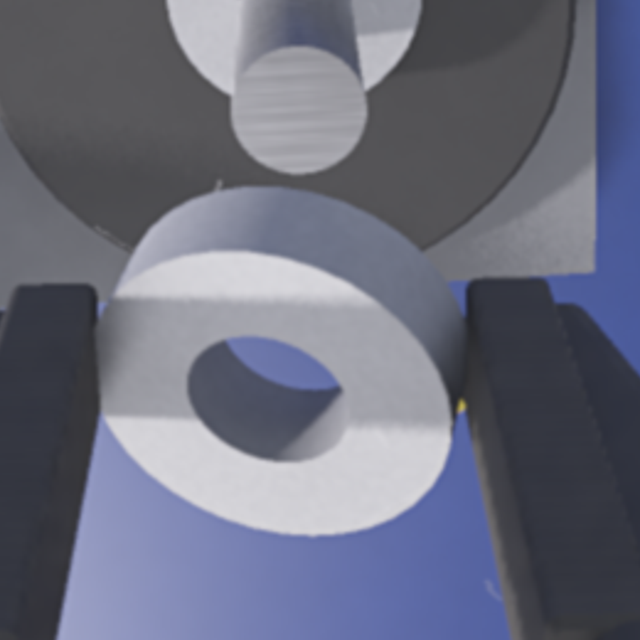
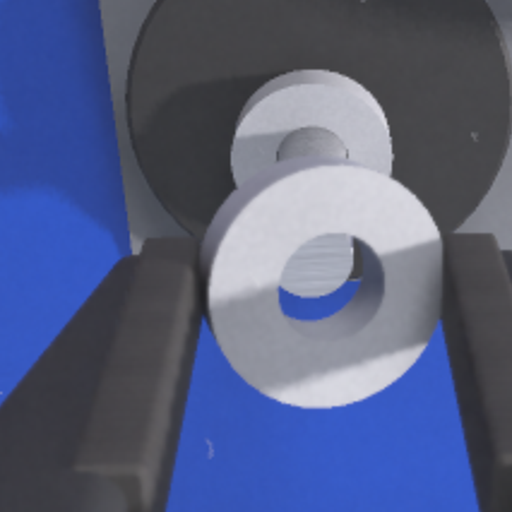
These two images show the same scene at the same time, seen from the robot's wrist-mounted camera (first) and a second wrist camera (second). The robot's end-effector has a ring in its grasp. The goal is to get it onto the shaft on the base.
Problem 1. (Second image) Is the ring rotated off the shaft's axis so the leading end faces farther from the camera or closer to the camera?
Farther

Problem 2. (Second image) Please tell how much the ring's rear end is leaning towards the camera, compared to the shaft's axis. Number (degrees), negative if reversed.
14

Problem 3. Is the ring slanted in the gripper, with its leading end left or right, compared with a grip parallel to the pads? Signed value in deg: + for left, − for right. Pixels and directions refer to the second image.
16

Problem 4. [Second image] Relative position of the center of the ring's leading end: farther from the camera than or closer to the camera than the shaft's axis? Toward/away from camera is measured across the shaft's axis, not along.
Closer

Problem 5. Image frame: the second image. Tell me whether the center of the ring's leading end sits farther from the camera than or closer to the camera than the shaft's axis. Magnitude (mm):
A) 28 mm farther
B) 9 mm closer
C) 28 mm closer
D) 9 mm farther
B

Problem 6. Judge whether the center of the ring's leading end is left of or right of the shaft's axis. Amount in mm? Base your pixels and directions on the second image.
0 mm

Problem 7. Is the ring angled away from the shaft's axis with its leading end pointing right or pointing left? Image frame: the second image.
Left

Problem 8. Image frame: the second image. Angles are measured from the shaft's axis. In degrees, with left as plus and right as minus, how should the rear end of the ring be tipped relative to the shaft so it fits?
+15°
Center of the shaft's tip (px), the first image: (299, 110)
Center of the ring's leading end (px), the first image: (296, 329)
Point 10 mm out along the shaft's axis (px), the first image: (300, 158)
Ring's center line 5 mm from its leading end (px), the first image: (276, 376)
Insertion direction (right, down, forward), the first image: [-0.07, -0.33, 0.94]
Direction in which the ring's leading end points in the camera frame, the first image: [0.21, -0.52, 0.82]
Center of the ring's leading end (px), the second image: (313, 269)
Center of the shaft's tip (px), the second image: (310, 259)
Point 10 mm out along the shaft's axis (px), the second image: (310, 299)
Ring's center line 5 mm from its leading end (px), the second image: (326, 281)
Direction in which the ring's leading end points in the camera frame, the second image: [-0.33, -0.10, 0.94]
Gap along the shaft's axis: 20 mm
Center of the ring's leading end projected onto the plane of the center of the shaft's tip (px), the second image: (313, 194)
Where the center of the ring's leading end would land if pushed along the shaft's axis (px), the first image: (293, 214)
